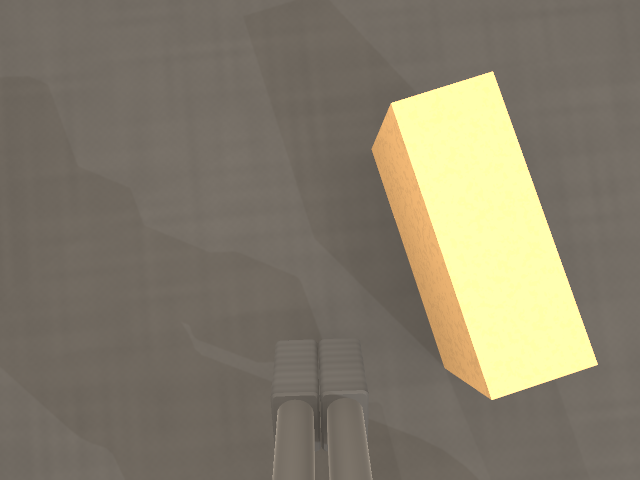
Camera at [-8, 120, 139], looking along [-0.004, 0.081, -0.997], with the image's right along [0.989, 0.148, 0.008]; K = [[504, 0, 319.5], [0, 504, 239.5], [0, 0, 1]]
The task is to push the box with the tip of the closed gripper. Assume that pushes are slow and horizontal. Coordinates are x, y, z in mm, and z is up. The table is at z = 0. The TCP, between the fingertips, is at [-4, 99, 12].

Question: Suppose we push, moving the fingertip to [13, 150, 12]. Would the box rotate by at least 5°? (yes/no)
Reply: yes

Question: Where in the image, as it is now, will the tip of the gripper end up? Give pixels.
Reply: [415, 177]

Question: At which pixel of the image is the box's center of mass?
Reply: [465, 238]

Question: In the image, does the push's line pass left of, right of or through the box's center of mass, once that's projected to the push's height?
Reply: Left of it

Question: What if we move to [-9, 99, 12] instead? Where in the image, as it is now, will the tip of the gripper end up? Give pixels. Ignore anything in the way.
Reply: [301, 363]
